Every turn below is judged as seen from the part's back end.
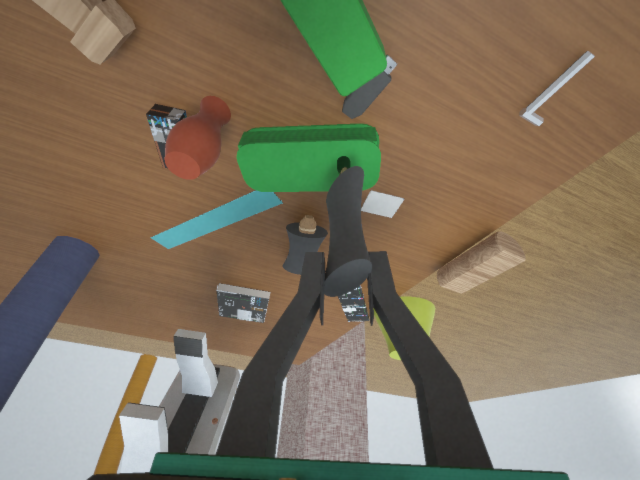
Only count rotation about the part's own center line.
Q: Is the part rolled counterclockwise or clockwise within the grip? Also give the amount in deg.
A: clockwise, 28 deg
